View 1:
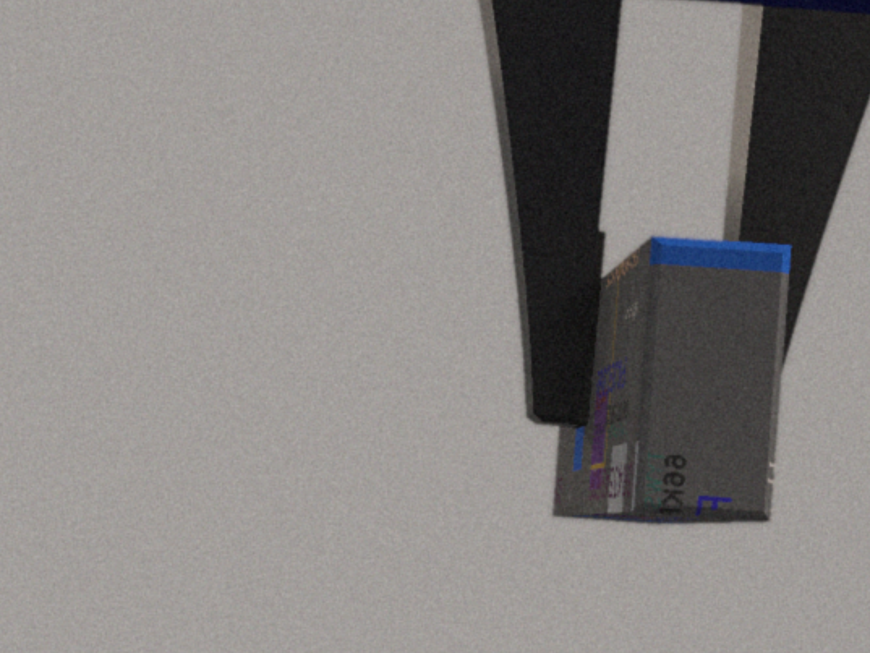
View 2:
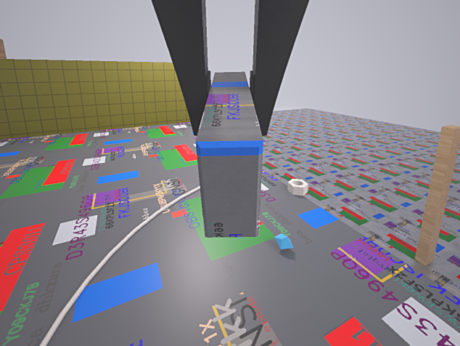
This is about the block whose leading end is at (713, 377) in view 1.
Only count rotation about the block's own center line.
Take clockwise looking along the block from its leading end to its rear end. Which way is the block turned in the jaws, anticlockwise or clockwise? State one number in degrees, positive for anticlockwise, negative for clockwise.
1
